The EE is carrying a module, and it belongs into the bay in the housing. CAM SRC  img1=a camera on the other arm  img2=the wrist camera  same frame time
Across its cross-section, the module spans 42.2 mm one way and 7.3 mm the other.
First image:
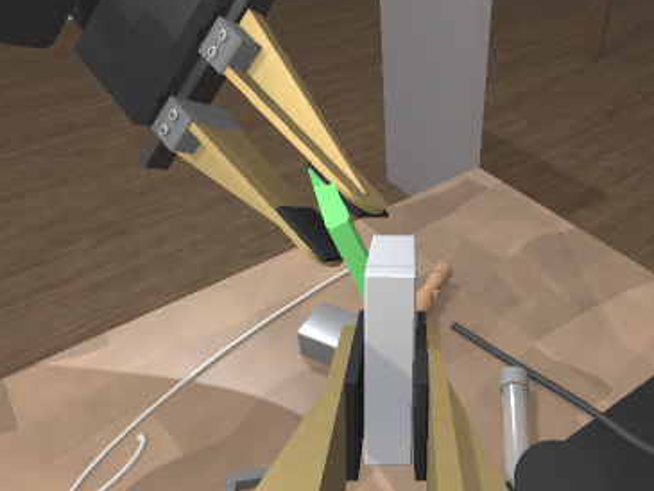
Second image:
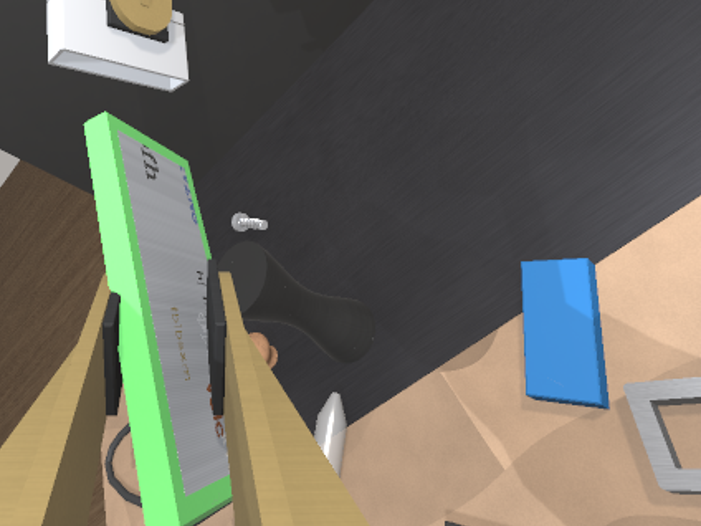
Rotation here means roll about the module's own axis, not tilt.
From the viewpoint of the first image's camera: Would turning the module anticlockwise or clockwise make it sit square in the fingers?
Anticlockwise
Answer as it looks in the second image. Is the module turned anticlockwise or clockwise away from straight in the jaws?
Anticlockwise
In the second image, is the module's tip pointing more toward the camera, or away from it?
Away
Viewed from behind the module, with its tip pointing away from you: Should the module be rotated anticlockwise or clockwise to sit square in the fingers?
Clockwise
